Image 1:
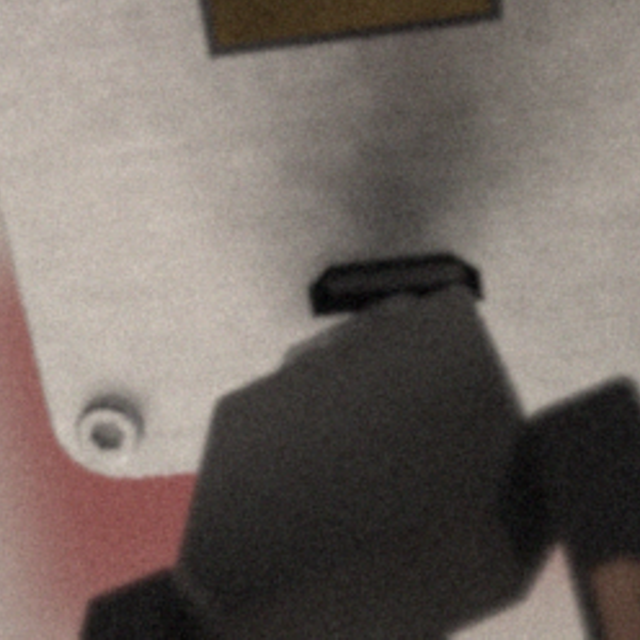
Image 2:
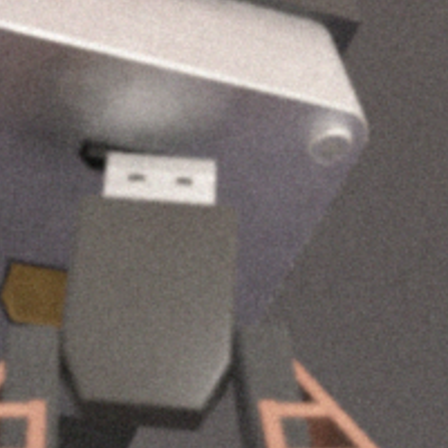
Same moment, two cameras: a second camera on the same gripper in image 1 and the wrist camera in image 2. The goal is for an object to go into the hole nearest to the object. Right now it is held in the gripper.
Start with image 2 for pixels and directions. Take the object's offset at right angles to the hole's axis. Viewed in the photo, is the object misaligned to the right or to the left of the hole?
Right
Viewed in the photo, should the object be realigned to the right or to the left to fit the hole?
Left
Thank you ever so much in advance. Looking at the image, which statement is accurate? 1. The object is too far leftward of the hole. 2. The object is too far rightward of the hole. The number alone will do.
2
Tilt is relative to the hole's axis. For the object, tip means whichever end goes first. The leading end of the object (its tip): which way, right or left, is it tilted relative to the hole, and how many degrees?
Right, 11°
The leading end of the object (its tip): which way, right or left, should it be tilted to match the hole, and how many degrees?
Left, 11°
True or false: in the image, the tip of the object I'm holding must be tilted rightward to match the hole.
False
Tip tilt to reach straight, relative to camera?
7° away from the camera.
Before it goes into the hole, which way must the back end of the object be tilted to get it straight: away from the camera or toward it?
The back end must be tilted 7° toward the camera.
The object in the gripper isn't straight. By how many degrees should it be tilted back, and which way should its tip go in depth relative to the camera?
7°, tip away from the camera
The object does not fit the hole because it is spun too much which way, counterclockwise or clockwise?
counterclockwise
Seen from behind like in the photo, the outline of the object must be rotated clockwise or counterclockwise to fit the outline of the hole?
clockwise
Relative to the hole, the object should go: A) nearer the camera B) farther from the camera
B
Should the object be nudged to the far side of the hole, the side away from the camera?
Yes
